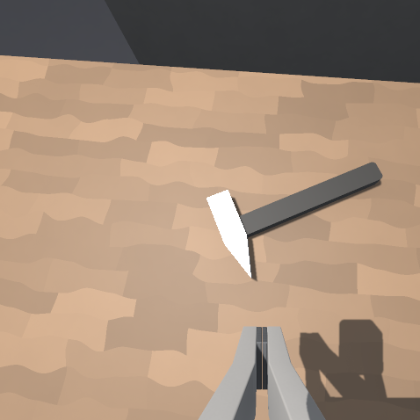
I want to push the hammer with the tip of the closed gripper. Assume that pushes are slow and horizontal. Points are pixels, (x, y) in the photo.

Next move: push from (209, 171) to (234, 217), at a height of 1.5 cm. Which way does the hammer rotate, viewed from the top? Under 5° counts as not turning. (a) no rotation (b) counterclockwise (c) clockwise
a
